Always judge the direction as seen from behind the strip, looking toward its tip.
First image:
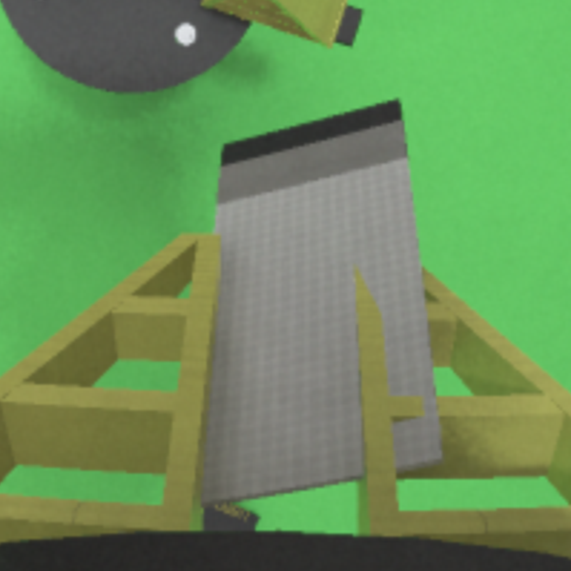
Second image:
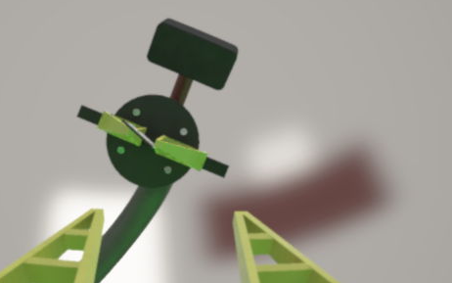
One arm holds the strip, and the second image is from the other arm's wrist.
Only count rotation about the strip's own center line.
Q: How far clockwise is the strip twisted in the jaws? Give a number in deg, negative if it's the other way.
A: -19

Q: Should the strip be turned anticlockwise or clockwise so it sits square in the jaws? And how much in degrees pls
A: 19° clockwise

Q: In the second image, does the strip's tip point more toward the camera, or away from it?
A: Toward
